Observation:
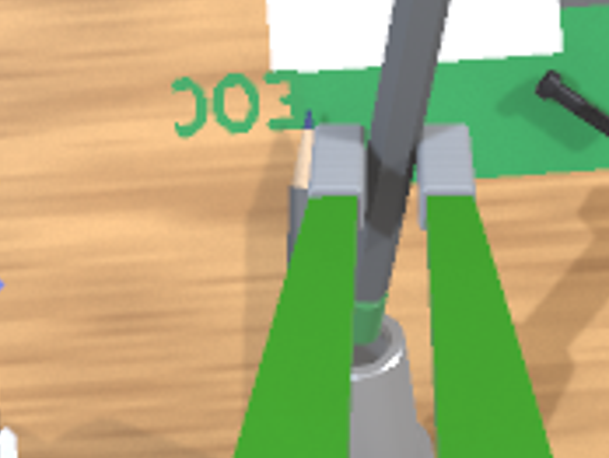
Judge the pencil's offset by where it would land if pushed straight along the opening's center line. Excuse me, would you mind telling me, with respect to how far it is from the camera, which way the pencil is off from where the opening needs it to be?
Too near the camera
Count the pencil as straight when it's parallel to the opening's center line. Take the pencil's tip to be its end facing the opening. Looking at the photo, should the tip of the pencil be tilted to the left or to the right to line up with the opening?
To the right.
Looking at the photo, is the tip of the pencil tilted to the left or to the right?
To the left.
